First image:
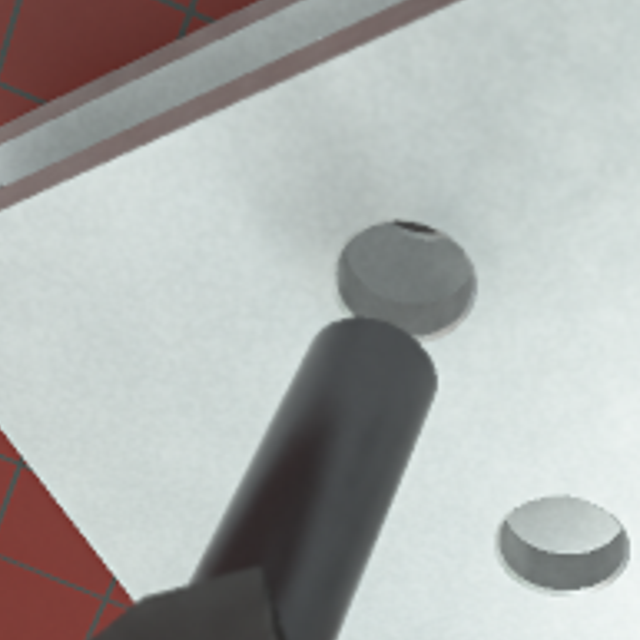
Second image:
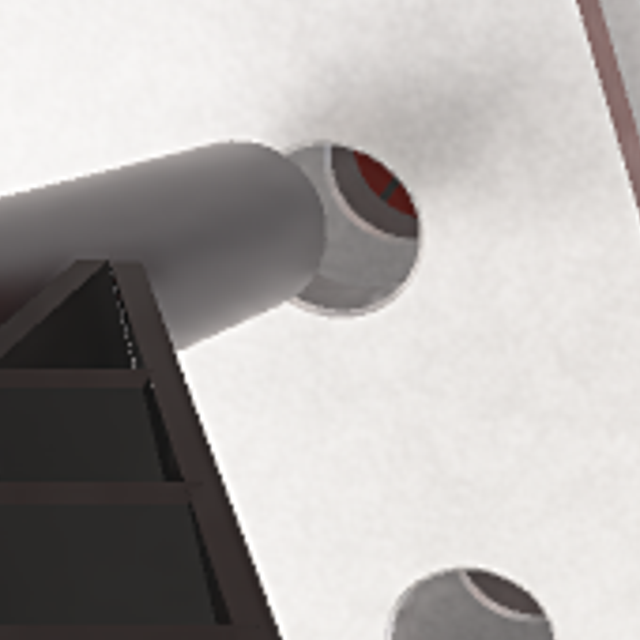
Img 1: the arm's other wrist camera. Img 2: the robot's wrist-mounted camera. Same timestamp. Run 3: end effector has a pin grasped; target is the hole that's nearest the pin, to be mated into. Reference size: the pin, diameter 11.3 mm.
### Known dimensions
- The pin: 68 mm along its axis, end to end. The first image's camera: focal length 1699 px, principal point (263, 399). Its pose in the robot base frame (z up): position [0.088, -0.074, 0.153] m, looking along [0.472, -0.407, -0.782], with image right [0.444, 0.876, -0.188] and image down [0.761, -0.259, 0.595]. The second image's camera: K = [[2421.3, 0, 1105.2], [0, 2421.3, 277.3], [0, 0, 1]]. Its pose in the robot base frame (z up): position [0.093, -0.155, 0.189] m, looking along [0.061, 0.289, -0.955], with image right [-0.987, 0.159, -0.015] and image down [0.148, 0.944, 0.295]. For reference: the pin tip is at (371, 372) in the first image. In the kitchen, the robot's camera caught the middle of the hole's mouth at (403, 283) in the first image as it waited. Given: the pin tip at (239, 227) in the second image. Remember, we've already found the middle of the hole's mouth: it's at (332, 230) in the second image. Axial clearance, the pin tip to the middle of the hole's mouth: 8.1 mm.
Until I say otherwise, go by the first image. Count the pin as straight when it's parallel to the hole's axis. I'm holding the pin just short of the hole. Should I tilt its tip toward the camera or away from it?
Away from the camera.
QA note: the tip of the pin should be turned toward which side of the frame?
Left
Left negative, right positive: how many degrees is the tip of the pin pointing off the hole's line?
7°
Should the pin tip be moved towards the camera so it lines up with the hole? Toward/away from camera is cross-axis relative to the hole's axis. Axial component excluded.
yes
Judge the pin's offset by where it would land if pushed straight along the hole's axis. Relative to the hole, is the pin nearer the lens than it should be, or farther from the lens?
Farther
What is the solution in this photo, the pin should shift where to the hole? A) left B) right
B
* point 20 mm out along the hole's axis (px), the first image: (370, 426)
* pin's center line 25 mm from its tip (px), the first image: (276, 581)
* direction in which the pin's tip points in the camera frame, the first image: [0.32, -0.61, 0.72]
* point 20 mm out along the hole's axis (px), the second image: (225, 322)
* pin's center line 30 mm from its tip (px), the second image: (23, 303)
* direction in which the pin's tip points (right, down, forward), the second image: [0.02, -0.15, 0.99]
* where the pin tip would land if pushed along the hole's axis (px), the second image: (282, 194)
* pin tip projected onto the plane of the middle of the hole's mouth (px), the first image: (384, 318)
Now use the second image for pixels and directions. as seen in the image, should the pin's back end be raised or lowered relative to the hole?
it should be lowered.
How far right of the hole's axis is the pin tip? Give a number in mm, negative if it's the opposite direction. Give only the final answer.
-3.1
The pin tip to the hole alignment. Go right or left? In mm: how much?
right, 3.1 mm
